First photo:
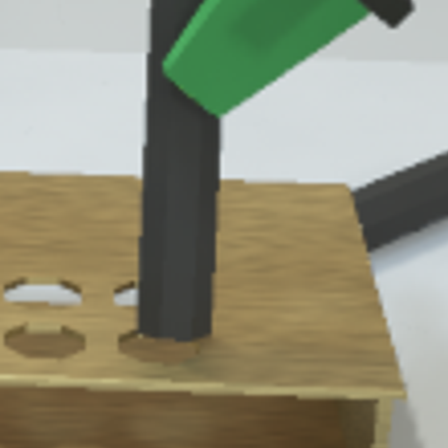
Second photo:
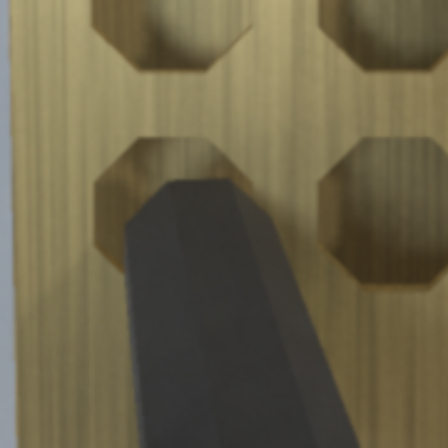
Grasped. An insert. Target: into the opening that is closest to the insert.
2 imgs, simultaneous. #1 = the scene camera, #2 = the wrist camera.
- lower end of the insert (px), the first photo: (173, 329)
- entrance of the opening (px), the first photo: (158, 345)
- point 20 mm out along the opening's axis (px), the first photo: (164, 254)
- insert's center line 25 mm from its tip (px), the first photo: (179, 209)
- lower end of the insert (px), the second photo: (198, 251)
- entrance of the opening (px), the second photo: (173, 214)
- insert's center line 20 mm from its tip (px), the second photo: (215, 325)
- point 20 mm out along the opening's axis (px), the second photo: (155, 285)
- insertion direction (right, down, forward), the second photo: [0.00, -0.09, 1.00]
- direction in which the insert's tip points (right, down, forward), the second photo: [-0.14, -0.08, 0.99]
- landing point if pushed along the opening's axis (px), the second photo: (200, 243)
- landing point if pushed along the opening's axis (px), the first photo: (172, 340)

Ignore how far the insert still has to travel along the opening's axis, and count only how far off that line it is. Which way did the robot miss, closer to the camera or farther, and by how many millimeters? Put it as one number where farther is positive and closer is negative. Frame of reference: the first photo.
+3.0 mm

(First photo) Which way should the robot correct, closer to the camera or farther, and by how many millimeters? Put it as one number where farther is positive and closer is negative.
-3.0 mm

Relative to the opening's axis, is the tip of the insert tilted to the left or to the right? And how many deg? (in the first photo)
1 deg right

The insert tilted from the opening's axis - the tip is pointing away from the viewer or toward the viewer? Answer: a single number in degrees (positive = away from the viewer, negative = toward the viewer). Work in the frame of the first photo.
-8

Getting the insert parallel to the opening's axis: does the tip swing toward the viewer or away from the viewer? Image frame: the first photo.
away

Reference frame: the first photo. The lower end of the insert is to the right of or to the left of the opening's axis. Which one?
right

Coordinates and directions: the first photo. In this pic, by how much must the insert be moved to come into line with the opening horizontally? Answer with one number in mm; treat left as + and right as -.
+2.8 mm

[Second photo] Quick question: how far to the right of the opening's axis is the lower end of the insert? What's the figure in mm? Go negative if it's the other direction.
3.3

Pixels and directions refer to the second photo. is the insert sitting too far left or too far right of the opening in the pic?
too far right

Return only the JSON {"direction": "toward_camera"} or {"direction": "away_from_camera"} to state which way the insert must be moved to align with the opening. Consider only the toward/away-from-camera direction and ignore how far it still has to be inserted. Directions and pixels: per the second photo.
{"direction": "toward_camera"}

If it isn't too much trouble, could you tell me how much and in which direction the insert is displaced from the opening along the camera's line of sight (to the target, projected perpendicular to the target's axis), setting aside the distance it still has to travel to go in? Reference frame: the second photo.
2.4 mm away from the camera
